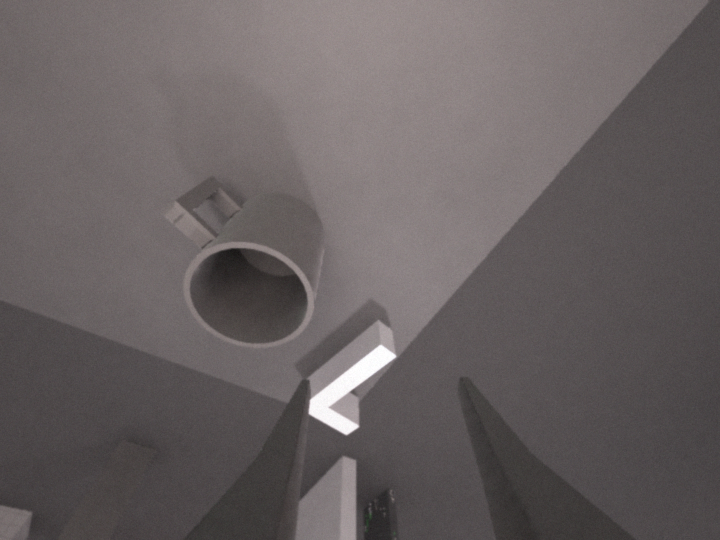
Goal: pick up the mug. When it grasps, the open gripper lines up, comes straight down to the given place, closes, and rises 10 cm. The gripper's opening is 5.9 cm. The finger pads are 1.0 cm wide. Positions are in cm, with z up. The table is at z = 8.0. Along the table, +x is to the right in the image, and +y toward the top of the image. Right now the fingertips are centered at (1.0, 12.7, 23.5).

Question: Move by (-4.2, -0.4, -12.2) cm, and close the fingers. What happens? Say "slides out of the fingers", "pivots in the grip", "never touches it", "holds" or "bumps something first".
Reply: holds

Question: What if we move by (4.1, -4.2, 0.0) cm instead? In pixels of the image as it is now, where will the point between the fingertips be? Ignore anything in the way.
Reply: (470, 446)

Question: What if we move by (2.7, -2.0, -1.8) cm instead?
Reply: (436, 383)

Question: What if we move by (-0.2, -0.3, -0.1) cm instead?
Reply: (379, 388)

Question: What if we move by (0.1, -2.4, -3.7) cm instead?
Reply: (378, 360)

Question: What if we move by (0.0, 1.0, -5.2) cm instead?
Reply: (377, 291)

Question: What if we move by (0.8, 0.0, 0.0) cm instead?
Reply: (403, 385)

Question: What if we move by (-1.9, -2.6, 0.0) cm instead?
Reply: (339, 427)
